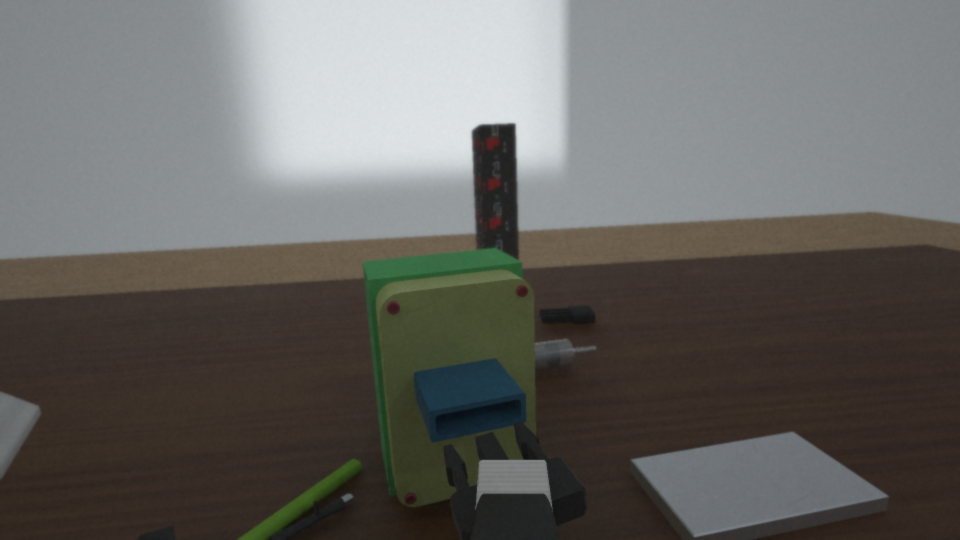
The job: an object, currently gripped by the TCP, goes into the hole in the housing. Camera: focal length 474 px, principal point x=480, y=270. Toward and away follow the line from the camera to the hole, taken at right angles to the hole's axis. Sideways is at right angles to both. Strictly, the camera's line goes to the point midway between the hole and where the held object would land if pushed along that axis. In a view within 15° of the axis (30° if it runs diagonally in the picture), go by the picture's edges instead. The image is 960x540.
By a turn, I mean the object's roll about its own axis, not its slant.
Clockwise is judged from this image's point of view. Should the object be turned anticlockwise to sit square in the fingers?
No
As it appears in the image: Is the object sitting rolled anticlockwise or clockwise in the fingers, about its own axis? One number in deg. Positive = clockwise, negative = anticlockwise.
-6
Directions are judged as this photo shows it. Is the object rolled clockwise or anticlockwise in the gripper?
Anticlockwise
